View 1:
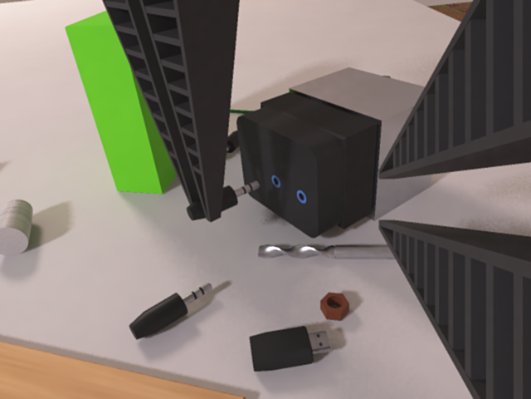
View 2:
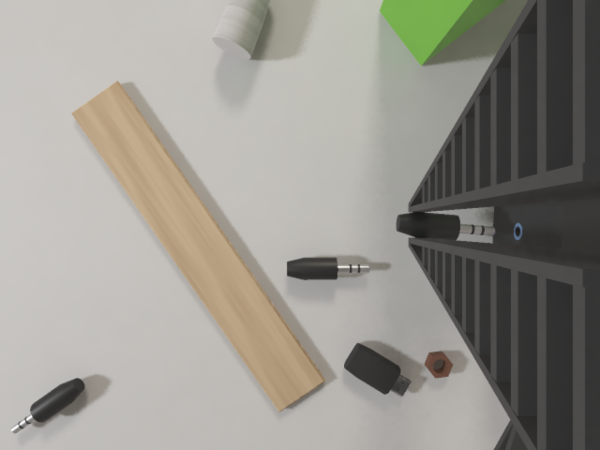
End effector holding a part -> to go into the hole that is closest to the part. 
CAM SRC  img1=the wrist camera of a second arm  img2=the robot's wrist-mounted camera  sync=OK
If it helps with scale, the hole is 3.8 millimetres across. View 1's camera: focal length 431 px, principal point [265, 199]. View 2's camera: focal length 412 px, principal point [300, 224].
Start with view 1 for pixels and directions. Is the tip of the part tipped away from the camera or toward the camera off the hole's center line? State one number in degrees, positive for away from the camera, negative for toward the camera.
-2.8
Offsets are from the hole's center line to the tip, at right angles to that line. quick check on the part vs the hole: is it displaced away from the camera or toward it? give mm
toward the camera, 2.1 mm
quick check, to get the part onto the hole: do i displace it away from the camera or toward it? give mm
away from the camera, 2.1 mm
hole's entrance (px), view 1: [276, 181]
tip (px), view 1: [258, 183]
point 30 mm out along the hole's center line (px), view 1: [223, 206]
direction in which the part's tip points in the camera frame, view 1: [0.82, -0.38, 0.42]
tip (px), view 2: [494, 231]
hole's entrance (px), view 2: [517, 231]
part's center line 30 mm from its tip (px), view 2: [411, 224]
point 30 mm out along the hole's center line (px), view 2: [437, 228]
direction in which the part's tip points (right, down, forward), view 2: [1.00, 0.09, -0.02]
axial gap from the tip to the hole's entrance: 10.3 mm
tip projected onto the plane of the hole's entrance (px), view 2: [522, 232]
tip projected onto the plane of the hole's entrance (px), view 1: [275, 175]
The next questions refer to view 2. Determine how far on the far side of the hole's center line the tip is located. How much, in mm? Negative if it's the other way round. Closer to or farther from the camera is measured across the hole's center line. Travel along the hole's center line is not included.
-3.2
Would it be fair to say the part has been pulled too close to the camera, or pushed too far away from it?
pulled
